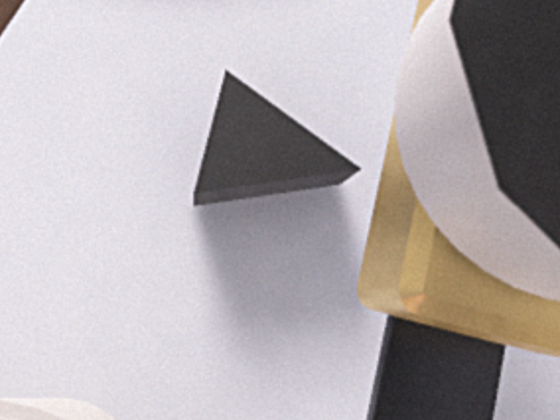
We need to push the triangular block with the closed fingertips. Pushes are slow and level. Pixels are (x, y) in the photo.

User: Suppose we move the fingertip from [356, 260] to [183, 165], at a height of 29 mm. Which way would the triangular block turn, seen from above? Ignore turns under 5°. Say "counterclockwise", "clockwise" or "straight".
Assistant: clockwise
